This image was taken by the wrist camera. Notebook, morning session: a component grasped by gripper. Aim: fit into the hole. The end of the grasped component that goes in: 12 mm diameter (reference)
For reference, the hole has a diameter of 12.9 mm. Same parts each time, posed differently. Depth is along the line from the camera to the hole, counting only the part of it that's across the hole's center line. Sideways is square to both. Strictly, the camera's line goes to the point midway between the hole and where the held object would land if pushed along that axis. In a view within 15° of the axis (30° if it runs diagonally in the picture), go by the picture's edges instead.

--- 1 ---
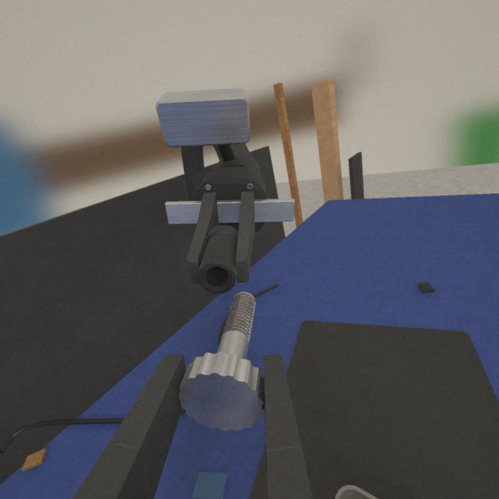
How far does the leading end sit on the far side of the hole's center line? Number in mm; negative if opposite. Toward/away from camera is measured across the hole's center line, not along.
4.0
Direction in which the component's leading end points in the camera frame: [0.13, -0.44, 0.89]

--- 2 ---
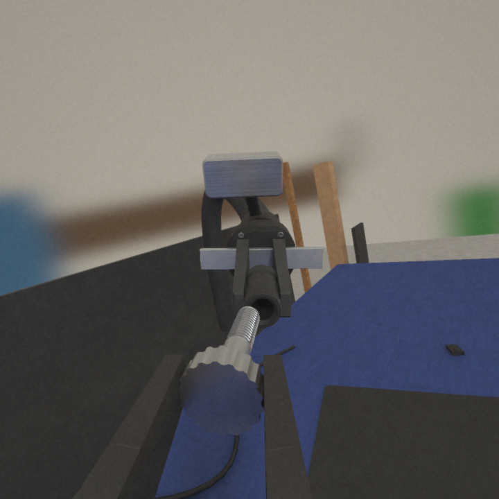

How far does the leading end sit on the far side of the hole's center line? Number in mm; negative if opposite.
0.1
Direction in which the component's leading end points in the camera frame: [0.17, -0.25, 0.95]

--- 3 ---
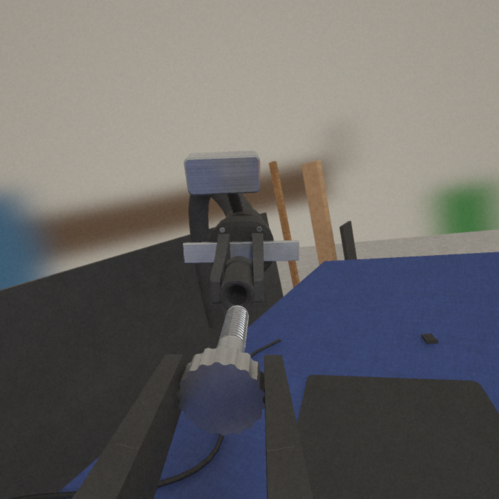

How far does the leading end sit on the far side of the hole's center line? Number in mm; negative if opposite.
1.3
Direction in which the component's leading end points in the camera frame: [0.06, -0.26, 0.96]

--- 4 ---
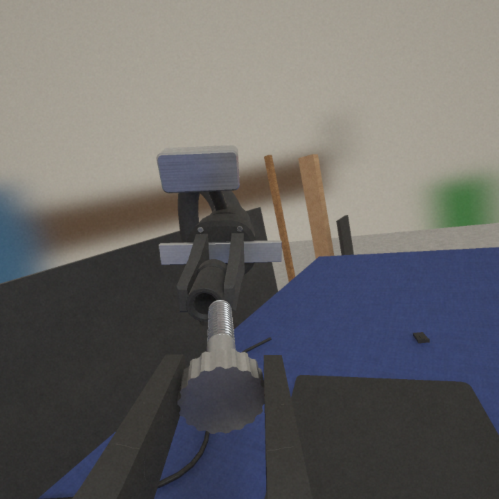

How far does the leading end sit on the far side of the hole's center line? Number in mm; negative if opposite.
-4.0
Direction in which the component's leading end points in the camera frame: [-0.12, -0.34, 0.93]

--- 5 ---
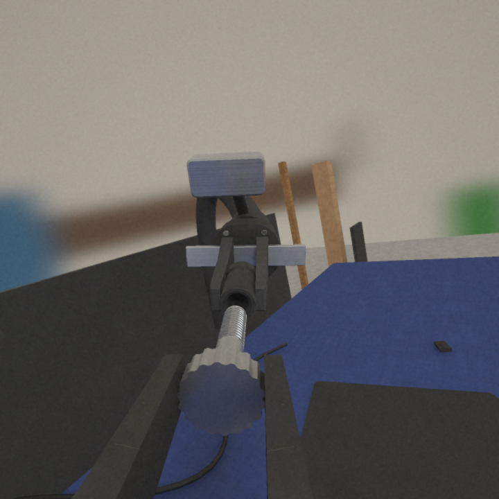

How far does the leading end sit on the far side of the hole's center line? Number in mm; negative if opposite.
0.0
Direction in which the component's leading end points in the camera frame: [0.03, -0.26, 0.96]

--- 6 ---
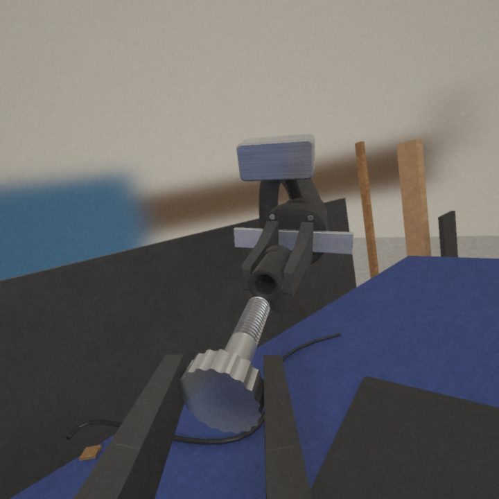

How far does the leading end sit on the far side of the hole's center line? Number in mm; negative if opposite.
-1.3
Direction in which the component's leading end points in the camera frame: [0.27, -0.38, 0.88]

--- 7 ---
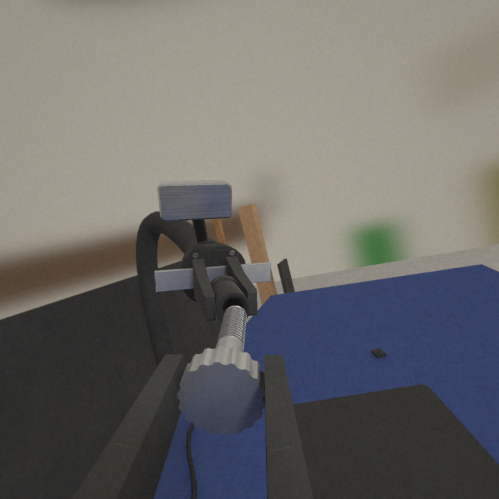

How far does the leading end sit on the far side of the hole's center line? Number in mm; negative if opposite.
-3.8
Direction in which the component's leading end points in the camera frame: [0.03, -0.26, 0.96]

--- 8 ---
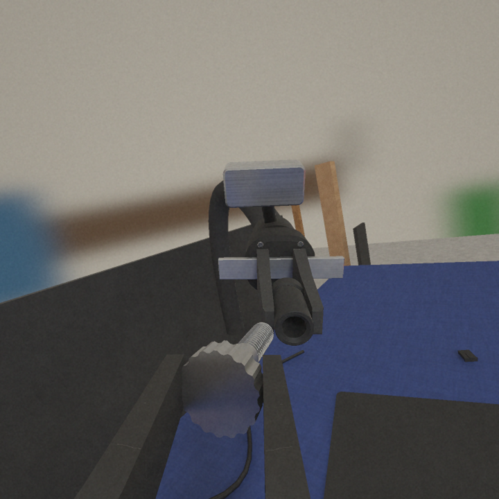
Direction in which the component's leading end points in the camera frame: [0.31, -0.06, 0.95]
